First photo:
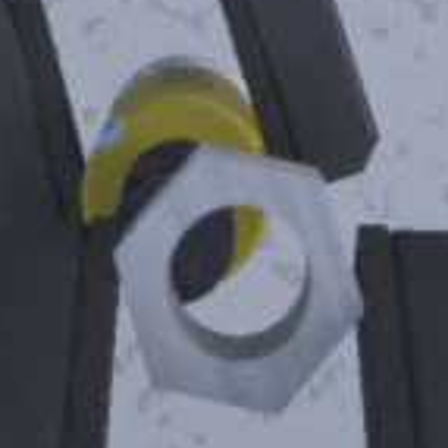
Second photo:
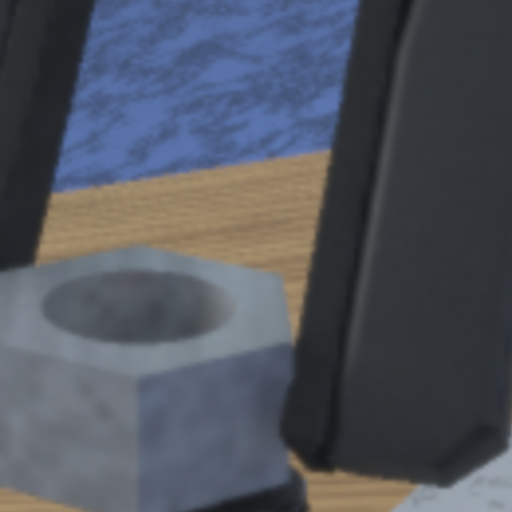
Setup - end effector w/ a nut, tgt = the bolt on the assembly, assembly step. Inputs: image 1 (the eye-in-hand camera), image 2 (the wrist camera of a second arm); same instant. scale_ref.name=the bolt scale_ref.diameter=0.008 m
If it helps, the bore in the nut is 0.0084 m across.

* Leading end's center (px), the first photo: x=237, y=262
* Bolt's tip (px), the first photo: x=172, y=241
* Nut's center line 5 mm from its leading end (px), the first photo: x=238, y=276
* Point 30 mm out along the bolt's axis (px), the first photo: x=157, y=384
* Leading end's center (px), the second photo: x=137, y=448
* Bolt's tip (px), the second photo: x=219, y=480
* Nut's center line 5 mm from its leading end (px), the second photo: x=138, y=344
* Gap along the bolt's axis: 0.4 mm
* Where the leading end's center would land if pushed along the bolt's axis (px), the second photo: x=137, y=457
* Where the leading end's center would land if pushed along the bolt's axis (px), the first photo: x=237, y=260
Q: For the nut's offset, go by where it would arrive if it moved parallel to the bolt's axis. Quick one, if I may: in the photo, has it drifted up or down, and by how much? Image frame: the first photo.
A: Down, 1.1 mm
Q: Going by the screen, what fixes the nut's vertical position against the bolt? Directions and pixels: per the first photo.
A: Bring it higher
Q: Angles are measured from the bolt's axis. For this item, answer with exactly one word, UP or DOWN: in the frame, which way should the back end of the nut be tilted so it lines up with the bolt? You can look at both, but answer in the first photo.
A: DOWN
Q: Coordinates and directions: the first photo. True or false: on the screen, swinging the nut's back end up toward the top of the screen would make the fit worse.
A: True
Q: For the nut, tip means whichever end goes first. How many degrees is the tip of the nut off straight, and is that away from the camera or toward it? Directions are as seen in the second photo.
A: 2°, away from the camera
